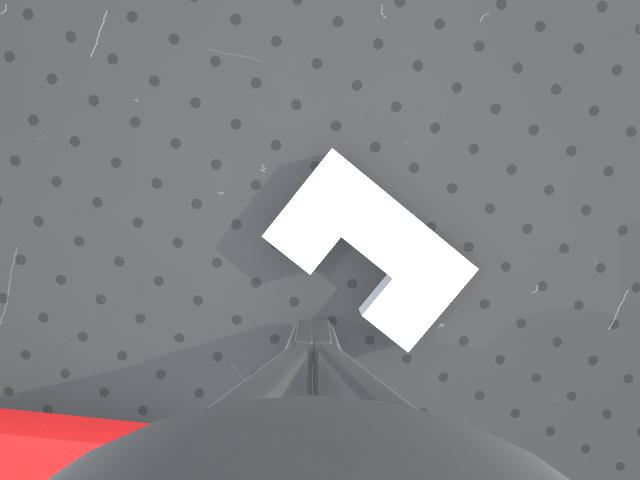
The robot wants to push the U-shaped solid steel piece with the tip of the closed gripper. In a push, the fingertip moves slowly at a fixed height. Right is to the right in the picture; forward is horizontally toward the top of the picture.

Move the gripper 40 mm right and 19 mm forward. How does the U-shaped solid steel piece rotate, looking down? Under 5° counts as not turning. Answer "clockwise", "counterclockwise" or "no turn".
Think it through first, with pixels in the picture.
The push goes from [313, 350] to [413, 302].
In the picture, it goes mostly right.
The center of mass is at [372, 247].
The push's line passes below the center of mass.
Pushing right, below the center of mass, turns it counterclockwise.
Answer: counterclockwise
